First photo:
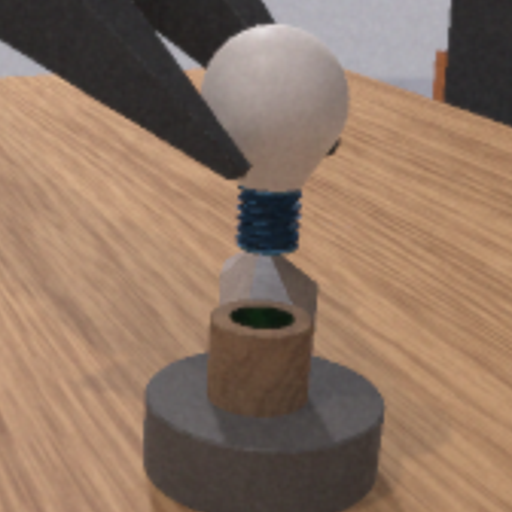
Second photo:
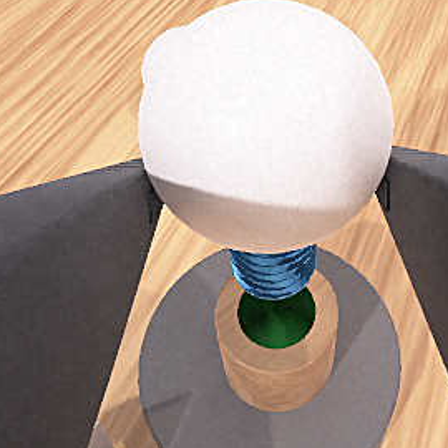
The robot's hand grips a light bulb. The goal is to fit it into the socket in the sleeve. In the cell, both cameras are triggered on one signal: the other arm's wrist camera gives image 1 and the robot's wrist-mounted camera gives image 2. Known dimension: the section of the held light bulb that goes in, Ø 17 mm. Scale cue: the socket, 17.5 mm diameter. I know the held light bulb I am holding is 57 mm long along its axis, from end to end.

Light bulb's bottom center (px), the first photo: (267, 246)
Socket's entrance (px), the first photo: (262, 317)
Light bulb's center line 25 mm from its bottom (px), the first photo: (272, 152)
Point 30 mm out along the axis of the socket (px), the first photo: (268, 208)
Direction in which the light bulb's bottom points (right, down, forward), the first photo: [-0.02, 0.93, 0.35]
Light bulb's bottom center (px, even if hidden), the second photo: (273, 262)
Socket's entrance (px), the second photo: (276, 310)
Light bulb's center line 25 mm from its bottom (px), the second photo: (270, 183)
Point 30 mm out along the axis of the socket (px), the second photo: (273, 233)
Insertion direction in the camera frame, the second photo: [-0.01, 0.72, 0.70]
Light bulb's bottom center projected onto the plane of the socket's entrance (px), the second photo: (275, 309)
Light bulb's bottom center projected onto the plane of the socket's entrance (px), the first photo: (262, 317)

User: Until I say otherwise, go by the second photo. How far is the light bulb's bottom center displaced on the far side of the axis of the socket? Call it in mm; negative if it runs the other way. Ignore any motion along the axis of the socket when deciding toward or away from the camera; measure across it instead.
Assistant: 0.1

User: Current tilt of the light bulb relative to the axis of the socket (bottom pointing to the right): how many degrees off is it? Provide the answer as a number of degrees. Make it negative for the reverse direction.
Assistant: 0
